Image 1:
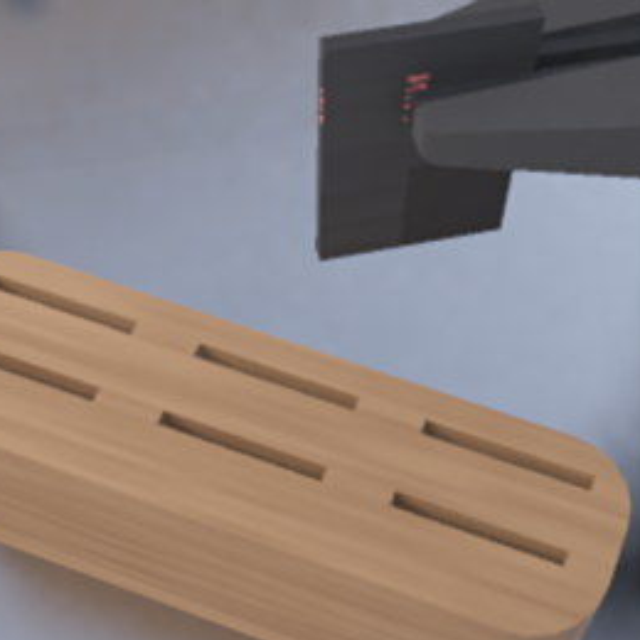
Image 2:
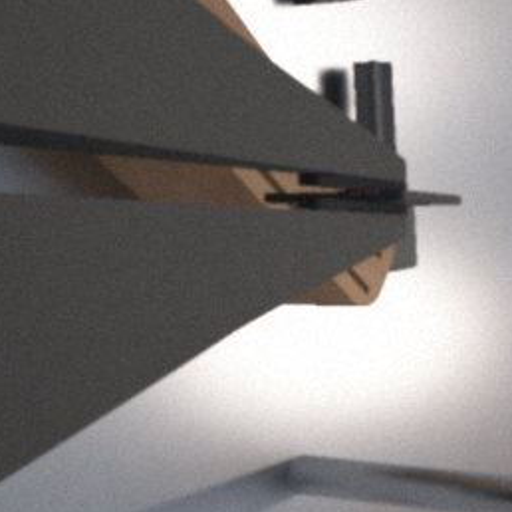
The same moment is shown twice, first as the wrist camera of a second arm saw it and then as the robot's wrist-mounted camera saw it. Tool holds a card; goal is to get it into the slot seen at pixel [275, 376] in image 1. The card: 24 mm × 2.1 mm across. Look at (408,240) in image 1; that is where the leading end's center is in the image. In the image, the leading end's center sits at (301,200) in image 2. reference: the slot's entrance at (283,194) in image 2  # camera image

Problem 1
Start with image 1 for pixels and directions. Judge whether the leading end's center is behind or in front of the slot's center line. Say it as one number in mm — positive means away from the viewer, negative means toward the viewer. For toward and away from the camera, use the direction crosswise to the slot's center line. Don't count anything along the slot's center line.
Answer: 7.9
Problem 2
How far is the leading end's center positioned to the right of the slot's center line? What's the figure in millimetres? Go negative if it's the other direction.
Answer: 17.2
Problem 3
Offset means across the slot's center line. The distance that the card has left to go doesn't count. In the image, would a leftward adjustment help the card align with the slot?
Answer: Yes
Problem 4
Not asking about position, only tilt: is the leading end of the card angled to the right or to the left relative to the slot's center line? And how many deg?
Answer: left, 1 degree
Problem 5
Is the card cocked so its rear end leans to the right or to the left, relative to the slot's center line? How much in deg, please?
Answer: right, 1 degree
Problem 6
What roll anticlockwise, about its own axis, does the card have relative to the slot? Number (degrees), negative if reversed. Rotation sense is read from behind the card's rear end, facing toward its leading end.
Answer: 35
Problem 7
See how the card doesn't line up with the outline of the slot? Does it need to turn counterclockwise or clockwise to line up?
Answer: clockwise
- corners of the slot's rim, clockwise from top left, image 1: (199,342), (360,397), (353,410), (192,356)
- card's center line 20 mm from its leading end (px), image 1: (422,116)
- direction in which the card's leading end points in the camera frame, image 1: [-0.02, 0.44, 0.90]
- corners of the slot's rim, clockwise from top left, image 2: (256,158), (310,219), (307,227), (252,166)
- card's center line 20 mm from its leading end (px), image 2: (381,199)
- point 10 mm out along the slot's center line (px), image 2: (317,192)
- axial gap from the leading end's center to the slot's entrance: 19.5 mm
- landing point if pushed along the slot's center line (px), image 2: (228,204)
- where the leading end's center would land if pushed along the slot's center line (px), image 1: (399,333)
